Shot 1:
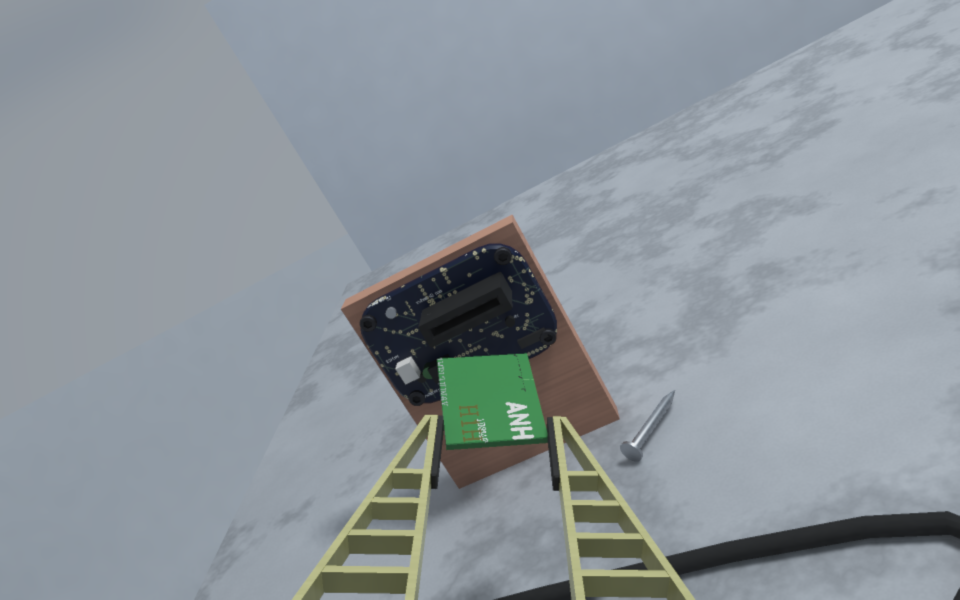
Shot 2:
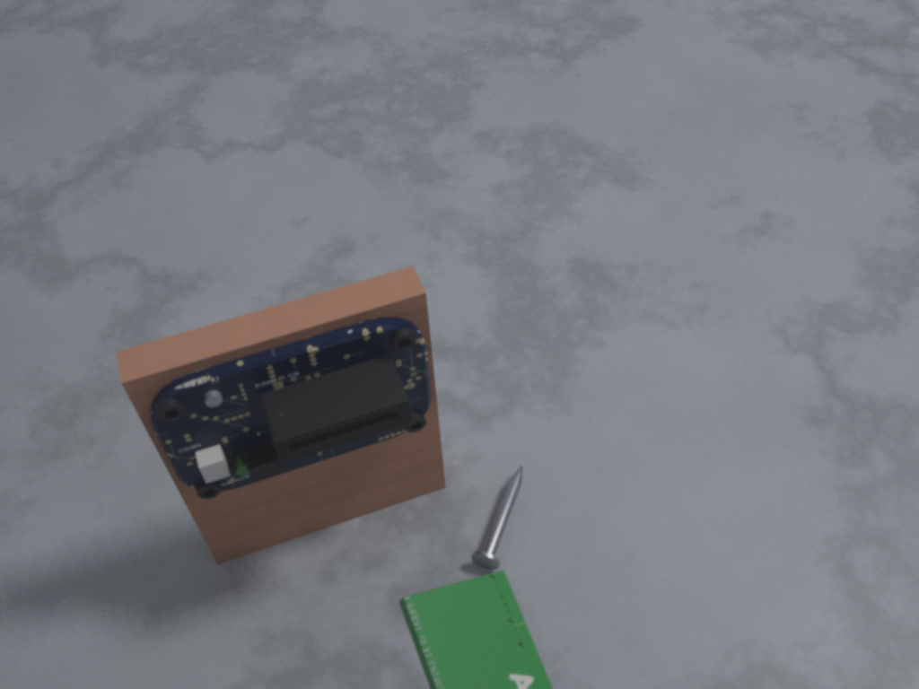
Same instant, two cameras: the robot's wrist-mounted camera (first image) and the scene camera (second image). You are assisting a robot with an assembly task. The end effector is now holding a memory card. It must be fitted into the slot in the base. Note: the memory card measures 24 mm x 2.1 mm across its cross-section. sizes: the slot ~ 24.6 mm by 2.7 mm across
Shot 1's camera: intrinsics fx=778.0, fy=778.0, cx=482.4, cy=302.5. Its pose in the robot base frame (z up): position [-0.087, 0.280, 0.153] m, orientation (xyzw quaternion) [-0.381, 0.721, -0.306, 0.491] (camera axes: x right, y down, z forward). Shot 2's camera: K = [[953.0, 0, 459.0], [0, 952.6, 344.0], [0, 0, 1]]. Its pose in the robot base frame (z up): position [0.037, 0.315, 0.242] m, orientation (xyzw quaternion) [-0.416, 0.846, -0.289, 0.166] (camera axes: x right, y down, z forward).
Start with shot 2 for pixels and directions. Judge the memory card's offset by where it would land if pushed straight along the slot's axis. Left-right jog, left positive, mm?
10 mm
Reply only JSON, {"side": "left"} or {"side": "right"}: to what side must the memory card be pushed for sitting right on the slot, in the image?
{"side": "left"}
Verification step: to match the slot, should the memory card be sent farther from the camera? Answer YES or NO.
YES
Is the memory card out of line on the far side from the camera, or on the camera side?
On the camera side, 3 mm.
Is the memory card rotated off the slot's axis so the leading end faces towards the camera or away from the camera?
Towards
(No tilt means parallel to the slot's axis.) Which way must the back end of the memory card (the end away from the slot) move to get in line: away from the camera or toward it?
Toward it
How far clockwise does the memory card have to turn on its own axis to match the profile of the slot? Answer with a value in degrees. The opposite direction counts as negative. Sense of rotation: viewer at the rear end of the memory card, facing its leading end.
-29
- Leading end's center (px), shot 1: (482, 358)
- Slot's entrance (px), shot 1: (464, 317)
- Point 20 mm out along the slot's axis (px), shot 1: (461, 345)
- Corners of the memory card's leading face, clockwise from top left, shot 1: (437, 358), (526, 353), (526, 359), (437, 364)
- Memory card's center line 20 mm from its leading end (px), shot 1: (491, 409)
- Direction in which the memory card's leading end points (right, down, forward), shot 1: [-0.11, -0.56, 0.82]
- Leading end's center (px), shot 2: (452, 584)
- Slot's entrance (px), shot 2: (344, 432)
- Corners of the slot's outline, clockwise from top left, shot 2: (289, 446), (397, 411), (398, 418), (291, 453)
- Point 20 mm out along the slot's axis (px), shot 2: (371, 507)
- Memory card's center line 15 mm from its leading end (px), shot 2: (482, 661)
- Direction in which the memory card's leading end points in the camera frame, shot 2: [-0.37, -0.84, 0.39]
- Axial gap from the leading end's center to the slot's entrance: 44 mm
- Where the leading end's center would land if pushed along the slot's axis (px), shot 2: (385, 410)
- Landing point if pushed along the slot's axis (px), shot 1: (486, 296)
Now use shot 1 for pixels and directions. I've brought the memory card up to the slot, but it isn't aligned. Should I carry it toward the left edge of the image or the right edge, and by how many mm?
The left edge, 6 mm
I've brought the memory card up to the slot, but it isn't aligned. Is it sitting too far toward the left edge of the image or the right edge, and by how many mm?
The right edge, 6 mm
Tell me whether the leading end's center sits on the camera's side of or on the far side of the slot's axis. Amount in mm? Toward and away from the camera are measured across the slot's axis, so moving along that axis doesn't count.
8 mm to the camera's side
